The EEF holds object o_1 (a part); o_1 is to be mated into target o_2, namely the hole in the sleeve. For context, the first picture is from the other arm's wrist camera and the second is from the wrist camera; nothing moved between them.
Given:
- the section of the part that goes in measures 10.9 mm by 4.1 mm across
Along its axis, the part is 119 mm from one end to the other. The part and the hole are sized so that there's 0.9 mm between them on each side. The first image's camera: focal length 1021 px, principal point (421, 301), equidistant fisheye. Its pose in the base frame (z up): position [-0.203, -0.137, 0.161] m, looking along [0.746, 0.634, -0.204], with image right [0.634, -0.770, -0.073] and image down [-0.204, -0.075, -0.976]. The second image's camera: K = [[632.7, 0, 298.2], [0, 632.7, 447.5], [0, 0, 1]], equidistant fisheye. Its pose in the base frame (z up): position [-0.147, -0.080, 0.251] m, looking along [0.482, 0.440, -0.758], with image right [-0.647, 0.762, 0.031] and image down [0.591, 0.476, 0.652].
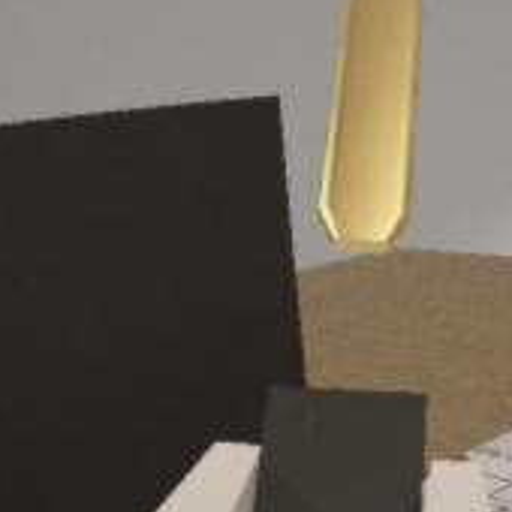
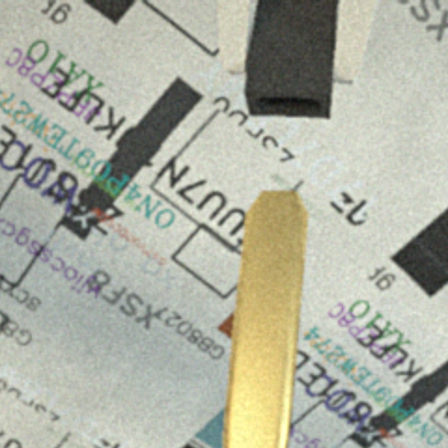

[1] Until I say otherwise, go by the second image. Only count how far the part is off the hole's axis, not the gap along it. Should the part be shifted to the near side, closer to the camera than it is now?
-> No

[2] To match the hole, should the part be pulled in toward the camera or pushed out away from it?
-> Pushed out

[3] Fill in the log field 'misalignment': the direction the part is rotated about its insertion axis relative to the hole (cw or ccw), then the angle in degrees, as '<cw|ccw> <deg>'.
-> ccw 7

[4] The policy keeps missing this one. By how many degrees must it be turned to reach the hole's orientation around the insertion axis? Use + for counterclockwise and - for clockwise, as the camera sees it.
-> -7°

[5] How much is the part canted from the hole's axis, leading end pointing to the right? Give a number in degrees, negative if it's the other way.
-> 0

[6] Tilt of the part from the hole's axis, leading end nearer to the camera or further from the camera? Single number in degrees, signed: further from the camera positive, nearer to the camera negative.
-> +3

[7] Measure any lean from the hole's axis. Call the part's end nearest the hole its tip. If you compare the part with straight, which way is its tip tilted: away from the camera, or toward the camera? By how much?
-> Away from the camera, 3 degrees
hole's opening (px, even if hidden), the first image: (349, 412)
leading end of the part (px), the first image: (360, 245)
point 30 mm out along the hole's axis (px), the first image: (369, 194)
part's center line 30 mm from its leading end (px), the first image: (378, 61)
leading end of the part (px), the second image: (279, 193)
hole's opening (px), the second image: (288, 105)
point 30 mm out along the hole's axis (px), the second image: (273, 251)
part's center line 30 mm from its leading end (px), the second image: (262, 361)
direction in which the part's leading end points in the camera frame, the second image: [0.08, -0.99, 0.07]
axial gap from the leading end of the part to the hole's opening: 20.0 mm
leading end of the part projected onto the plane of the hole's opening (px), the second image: (289, 98)
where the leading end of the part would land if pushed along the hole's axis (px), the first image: (346, 399)

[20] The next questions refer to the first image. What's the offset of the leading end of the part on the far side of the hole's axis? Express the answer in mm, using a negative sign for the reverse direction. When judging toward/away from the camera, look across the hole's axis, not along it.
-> -2.5

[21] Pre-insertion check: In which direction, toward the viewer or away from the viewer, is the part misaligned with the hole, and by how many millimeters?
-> Toward the viewer, 2.5 mm
